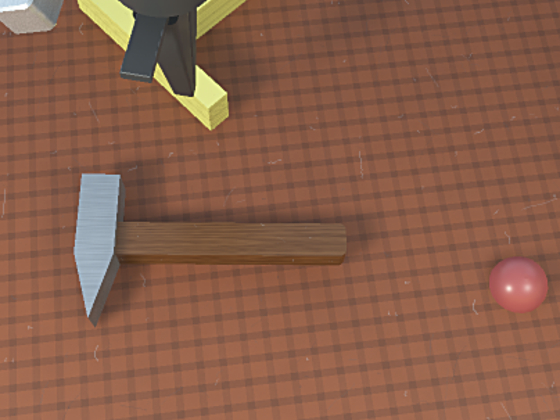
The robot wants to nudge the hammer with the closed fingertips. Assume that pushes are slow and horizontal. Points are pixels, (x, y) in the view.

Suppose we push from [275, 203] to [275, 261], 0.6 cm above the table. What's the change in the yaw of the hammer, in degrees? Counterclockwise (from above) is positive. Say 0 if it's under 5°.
-14
